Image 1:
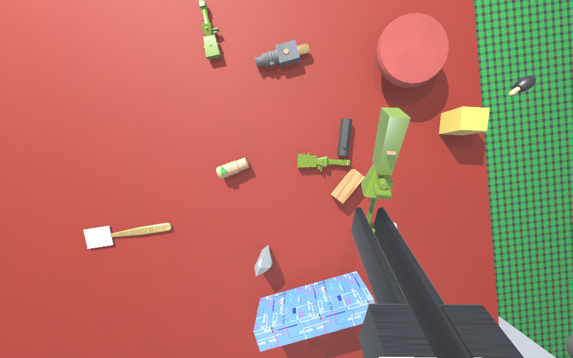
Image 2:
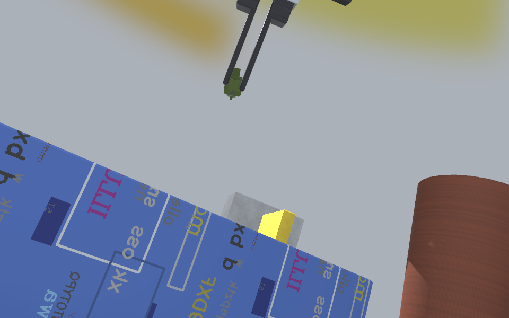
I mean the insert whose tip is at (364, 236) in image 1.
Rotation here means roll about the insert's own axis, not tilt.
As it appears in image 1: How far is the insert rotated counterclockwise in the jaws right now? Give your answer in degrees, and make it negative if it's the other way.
-11
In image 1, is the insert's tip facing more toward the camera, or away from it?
Away
